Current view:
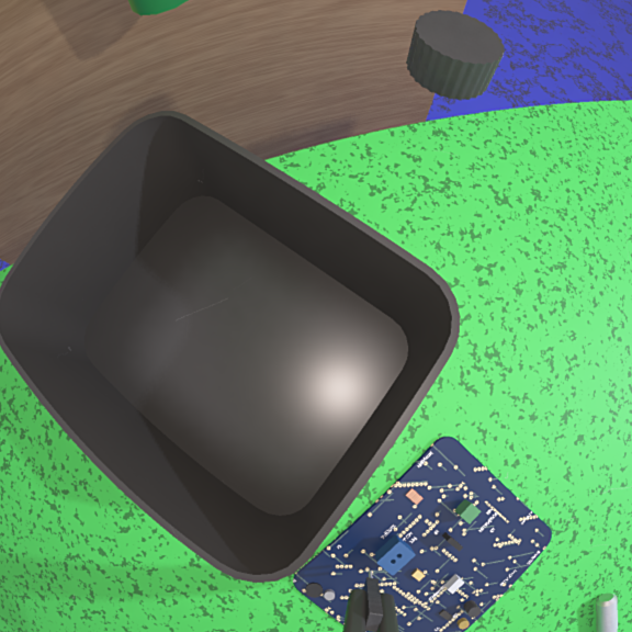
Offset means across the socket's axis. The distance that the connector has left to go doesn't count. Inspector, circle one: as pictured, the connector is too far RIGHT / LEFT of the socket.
Left
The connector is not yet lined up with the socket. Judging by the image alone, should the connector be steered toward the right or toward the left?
Toward the right
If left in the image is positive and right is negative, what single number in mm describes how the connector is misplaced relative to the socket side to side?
+12.5 mm
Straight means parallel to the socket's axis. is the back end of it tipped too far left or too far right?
left
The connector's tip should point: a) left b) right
a
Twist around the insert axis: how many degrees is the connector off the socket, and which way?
31.8°, counterclockwise
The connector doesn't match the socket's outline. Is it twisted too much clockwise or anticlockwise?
anticlockwise
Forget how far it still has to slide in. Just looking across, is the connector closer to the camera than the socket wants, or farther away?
farther away
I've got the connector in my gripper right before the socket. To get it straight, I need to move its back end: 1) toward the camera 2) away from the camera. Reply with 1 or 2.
1
